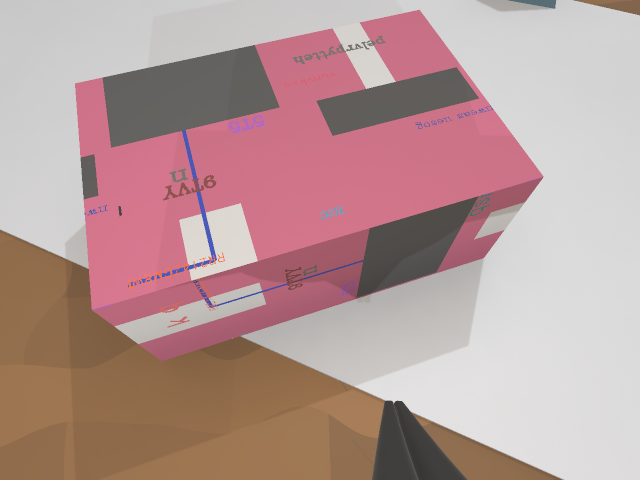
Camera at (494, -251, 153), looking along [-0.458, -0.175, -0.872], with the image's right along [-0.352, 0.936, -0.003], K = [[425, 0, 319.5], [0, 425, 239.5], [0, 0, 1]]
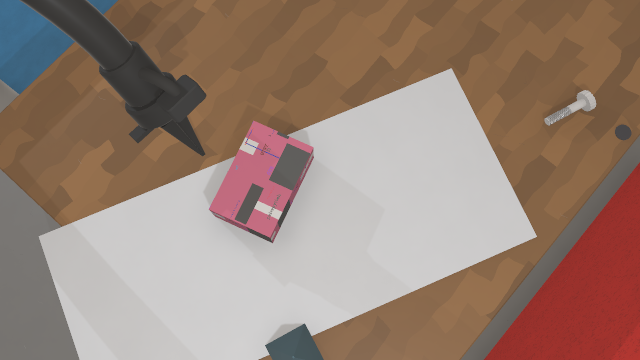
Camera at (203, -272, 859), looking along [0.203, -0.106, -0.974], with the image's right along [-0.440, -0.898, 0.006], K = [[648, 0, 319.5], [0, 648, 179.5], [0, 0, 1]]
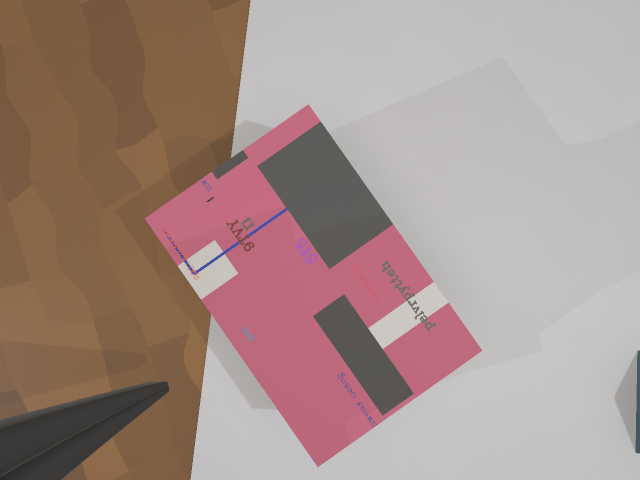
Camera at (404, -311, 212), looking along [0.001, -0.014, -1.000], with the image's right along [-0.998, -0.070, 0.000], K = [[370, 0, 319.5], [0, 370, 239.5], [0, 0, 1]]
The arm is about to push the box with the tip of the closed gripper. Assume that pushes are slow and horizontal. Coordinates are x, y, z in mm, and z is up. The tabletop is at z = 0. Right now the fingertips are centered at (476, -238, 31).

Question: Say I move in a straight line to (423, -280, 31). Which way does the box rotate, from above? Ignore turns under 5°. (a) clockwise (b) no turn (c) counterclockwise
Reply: b

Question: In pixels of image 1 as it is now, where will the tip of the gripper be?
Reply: (314, 220)

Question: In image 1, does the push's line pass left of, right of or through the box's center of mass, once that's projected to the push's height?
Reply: Through it

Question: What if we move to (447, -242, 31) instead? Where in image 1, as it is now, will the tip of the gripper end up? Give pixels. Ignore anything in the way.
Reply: (404, 321)

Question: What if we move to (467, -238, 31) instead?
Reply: (400, 393)
